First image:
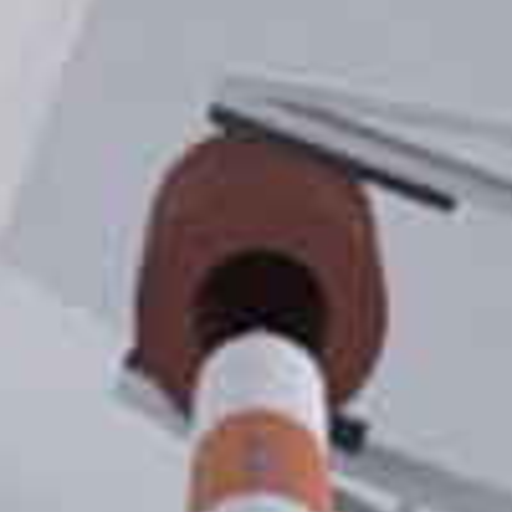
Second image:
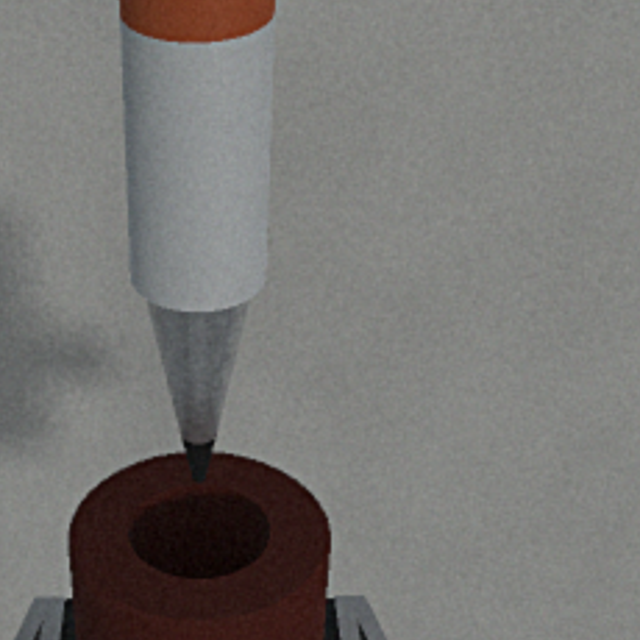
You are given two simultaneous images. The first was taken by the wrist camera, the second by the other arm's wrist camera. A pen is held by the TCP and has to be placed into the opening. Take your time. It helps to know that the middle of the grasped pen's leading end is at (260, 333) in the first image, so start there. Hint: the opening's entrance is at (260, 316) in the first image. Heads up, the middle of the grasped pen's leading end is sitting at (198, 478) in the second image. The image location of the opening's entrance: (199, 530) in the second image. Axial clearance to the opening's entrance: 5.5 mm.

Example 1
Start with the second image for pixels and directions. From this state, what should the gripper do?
It's lined up and straight, so guide it straight in.
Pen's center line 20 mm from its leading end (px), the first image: (259, 401)
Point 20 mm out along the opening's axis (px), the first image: (259, 381)
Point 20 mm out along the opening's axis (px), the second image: (198, 327)
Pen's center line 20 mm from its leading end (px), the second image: (198, 261)
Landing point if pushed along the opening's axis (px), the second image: (199, 530)
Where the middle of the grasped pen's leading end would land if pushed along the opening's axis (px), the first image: (260, 316)
